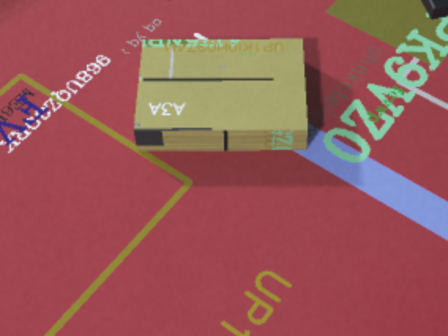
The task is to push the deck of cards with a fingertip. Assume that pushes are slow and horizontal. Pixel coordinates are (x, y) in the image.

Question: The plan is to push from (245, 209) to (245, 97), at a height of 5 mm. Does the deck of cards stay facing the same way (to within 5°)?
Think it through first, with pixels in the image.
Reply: In the image, it goes mostly up.
The center of mass is at (222, 93). Projected to the push's height, it's at (222, 98).
The push's line passes right of the center of mass.
Pushing up, right of the center of mass, turns it counterclockwise.
Answer: No
